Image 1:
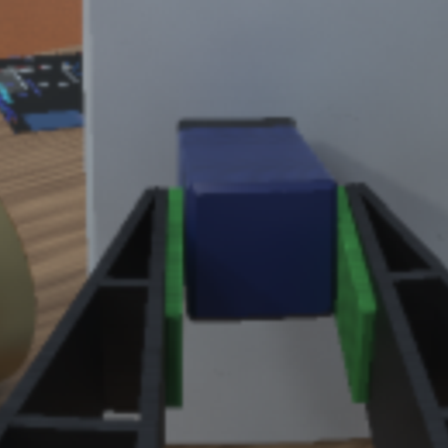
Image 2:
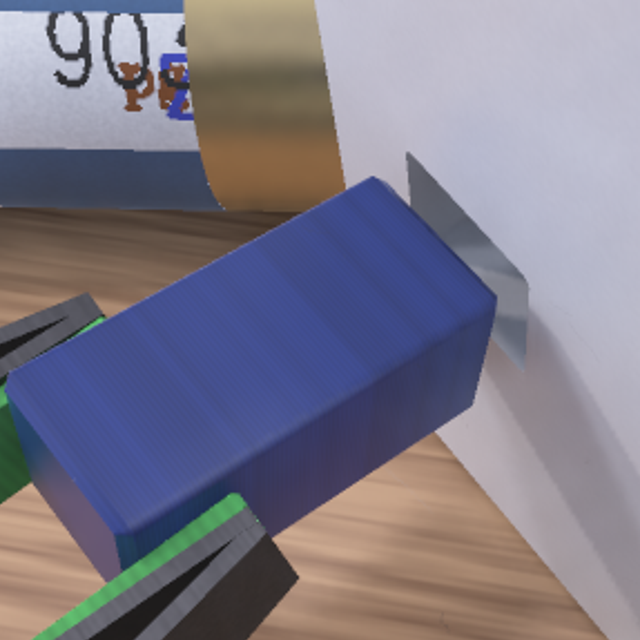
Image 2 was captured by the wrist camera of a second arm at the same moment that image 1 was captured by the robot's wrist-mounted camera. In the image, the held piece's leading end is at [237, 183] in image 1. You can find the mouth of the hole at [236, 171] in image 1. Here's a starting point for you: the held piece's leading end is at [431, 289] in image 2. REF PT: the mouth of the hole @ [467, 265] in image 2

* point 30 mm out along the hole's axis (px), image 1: [244, 246]
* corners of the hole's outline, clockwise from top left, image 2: [405, 147], [529, 281], [524, 375], [414, 251]
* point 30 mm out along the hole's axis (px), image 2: [236, 420]
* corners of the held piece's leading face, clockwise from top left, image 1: [184, 133], [290, 131], [290, 230], [184, 233]
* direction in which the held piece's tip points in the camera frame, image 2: [0.76, -0.49, 0.43]
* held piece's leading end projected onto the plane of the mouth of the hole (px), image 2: [467, 265]

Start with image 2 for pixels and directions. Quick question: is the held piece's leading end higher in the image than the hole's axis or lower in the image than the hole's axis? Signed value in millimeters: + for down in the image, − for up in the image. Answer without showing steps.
0.0
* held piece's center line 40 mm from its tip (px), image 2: [107, 484]
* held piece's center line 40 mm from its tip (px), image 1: [260, 246]

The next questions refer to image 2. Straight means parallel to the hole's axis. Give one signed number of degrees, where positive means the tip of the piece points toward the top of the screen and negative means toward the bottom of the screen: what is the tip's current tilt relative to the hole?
-3

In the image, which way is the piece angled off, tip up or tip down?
Tip down

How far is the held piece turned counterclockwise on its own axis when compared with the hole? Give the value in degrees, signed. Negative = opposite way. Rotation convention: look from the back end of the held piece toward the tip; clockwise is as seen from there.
0

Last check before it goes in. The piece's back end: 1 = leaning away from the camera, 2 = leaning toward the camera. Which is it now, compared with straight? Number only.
2

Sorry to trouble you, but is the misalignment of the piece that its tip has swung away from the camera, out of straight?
Yes
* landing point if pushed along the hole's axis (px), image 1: [236, 172]

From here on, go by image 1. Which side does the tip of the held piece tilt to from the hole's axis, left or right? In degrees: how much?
left, 3°

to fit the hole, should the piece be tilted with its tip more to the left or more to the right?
right
